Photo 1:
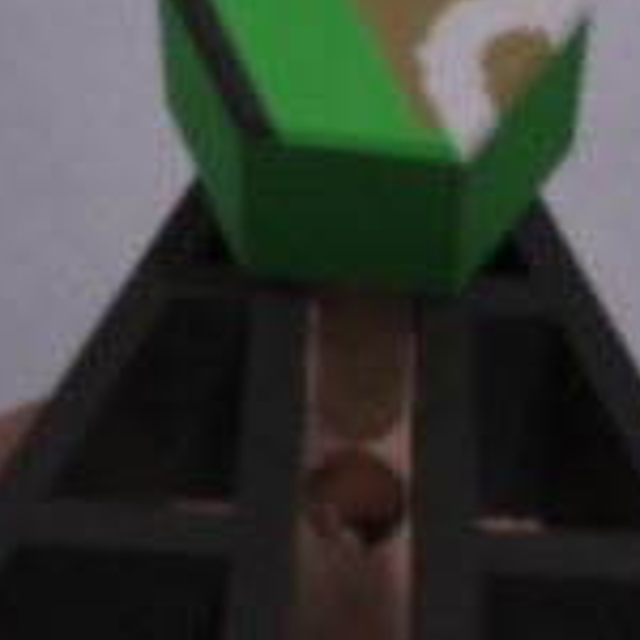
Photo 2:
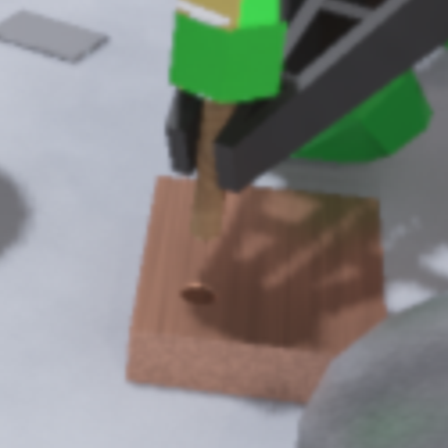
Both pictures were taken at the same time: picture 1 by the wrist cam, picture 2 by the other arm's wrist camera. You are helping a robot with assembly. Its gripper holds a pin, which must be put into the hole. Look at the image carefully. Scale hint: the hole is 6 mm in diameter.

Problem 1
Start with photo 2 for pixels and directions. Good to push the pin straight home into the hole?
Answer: Yes. It's lined up and straight, so push it straight in.
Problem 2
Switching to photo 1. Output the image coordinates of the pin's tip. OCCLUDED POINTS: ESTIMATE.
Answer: [359, 405]
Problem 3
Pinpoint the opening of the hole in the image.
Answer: [355, 498]
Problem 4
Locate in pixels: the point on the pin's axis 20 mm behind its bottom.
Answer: [364, 231]
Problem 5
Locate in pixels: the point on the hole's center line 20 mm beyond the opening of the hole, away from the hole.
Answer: [360, 342]
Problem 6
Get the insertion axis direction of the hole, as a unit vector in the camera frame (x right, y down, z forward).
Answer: [0.06, 0.63, 0.77]
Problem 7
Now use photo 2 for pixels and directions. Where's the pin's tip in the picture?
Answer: [204, 235]
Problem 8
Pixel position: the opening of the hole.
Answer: [198, 294]
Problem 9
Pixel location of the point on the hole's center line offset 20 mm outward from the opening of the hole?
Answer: [209, 196]
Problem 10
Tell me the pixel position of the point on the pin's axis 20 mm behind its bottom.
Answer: [217, 132]
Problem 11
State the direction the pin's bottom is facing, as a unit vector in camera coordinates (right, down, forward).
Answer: [-0.02, 0.83, 0.56]
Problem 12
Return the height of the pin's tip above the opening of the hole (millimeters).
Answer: 12.3
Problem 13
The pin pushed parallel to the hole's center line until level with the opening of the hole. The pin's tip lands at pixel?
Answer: [197, 294]
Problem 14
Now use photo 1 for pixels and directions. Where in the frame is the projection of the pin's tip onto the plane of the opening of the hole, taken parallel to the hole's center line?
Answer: [356, 497]
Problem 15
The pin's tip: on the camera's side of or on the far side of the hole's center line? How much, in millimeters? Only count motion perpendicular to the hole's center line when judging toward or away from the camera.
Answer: 0.0 mm
